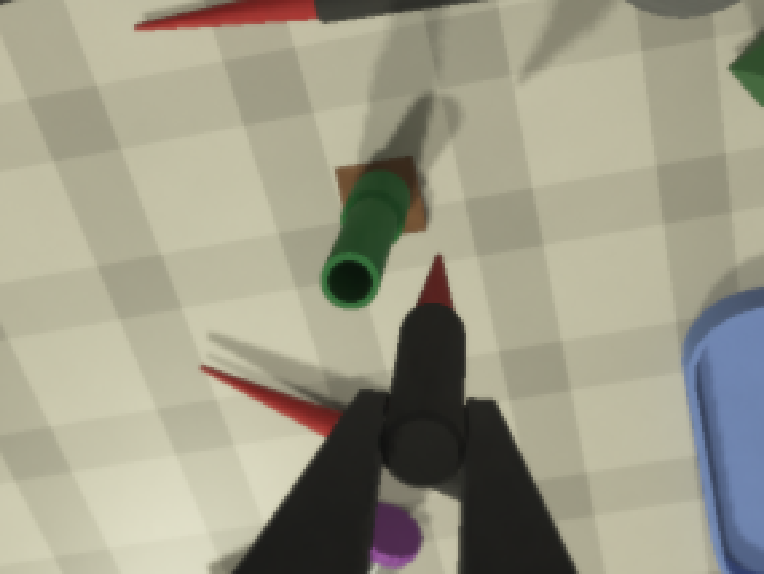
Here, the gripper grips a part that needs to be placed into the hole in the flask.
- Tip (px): (438,257)
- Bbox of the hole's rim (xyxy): [327, 259, 372, 303]
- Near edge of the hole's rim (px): (355,260)
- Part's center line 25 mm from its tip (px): (436,291)
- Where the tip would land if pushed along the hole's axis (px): (439,250)

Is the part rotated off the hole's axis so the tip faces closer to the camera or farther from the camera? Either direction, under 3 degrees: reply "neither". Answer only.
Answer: neither

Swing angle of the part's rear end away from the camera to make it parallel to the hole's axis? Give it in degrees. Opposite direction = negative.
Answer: 1

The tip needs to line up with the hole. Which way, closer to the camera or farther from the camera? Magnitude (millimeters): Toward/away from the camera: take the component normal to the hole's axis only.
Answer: 12.9 mm farther

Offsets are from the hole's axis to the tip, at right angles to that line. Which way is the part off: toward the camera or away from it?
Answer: Toward the camera, 12.9 mm.

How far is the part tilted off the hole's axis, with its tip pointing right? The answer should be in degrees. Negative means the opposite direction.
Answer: -1

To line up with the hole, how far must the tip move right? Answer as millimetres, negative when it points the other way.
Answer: -18.3

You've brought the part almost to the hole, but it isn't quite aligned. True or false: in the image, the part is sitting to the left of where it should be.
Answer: False
